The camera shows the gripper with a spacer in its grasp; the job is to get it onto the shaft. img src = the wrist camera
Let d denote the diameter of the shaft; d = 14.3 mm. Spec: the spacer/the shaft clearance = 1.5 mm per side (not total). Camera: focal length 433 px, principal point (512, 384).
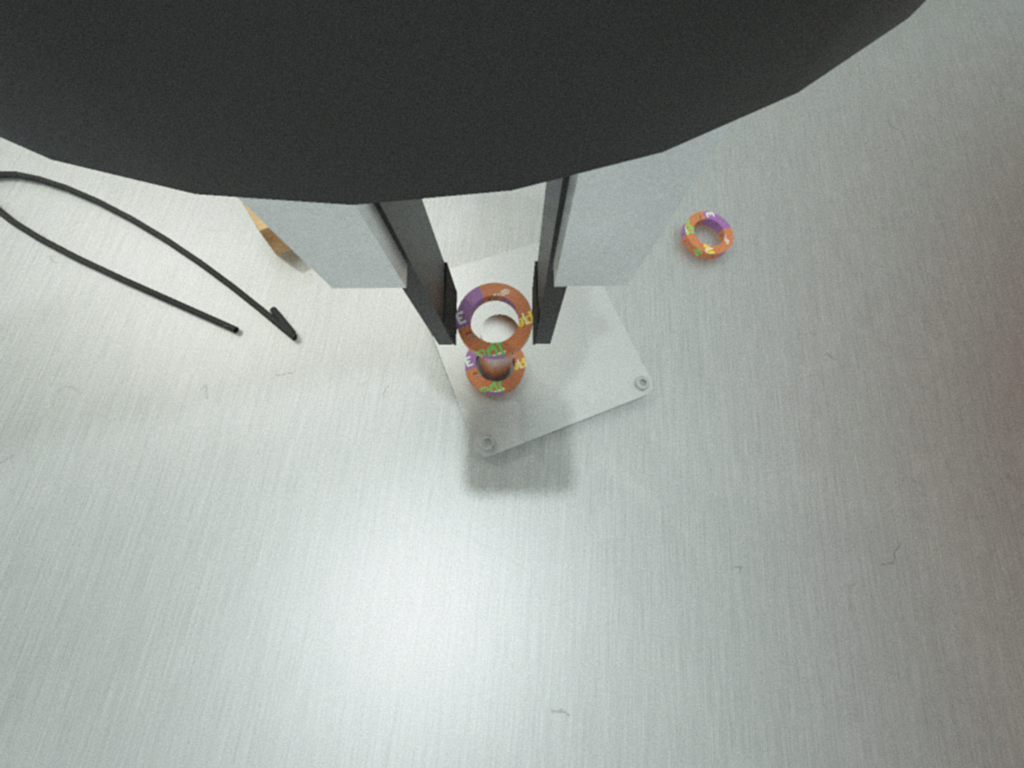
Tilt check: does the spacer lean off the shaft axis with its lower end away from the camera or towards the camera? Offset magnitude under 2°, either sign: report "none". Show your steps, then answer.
Lower end at (495, 323)
10 mm back along its center line: (493, 314)
If it were straight, that would be at (496, 310)
The difference has a component of 3.7 px towards the camera
At about 2.64 px/mm, that's 3.7 / 2.64 = 1.4 mm
Its upper end leans asin(1.4 / 10) = 8° that way, so its lower end points away from the camera
So: away
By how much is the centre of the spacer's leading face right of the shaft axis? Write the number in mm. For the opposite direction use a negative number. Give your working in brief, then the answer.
Lower end at (495, 323), shaft at (500, 331)
Gap along the axis ≈ 3.6 mm
Pushed straight on, it lands at (494, 327)
Its miss has a component of 6.3 px left
Scale that way ≈ 2.7 px/mm
Offset = 6.3 / 2.7 = 2.3 mm
So: -2.3
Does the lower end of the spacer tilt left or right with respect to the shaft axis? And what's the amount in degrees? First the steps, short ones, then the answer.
Lower end at (495, 323)
10 mm back along its center line: (493, 314)
If it were straight, that would be at (496, 310)
The difference has a component of 2.4 px left
At about 2.94 px/mm, that's 2.4 / 2.94 = 0.8 mm
Its upper end leans asin(0.8 / 10) = 5° that way, so its lower end points right
So: right, 5°
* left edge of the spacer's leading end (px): (458, 319)
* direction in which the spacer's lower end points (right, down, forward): [0.01, 0.18, 0.98]
